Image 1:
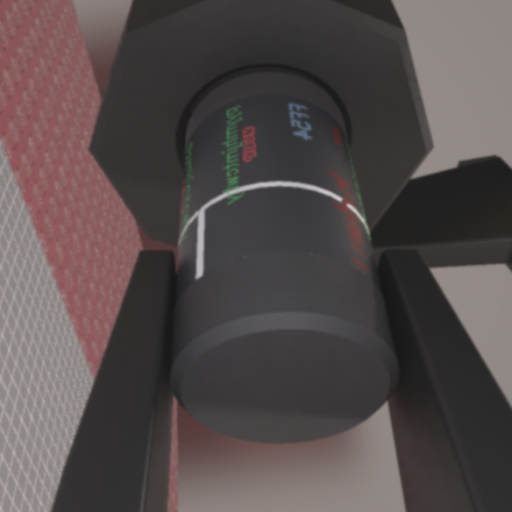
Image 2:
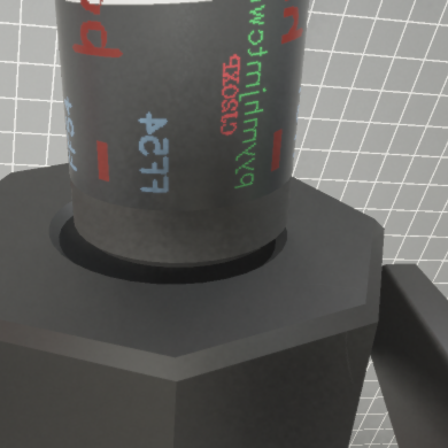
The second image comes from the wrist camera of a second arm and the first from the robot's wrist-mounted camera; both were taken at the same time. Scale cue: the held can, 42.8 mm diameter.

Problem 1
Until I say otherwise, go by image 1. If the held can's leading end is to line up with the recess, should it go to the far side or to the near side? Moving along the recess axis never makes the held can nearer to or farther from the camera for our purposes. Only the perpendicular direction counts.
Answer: Far side
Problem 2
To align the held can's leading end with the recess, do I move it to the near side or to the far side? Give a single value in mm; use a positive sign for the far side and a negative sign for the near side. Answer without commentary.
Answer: 2.5
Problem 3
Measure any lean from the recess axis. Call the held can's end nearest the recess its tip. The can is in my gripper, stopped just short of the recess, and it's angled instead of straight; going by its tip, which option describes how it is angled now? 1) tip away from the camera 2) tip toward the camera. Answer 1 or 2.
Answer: 2
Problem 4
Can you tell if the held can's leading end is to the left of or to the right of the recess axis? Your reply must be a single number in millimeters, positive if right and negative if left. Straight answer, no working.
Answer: 0.5
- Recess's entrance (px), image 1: (263, 144)
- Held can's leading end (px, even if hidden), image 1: (264, 138)
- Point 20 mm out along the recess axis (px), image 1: (266, 189)
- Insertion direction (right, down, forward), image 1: [0.02, -0.68, 0.73]
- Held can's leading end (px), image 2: (178, 221)
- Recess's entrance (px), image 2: (165, 225)
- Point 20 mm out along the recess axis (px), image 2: (169, 129)
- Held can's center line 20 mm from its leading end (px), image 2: (178, 125)
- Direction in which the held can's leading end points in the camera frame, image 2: [0.07, 0.86, 0.51]
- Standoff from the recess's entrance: 0.9 mm
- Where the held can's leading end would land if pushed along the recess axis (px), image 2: (178, 225)
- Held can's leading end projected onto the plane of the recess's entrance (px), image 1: (264, 136)
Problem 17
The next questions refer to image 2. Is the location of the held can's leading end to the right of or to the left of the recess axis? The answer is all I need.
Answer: Right
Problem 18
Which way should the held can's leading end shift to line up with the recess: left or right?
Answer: Left
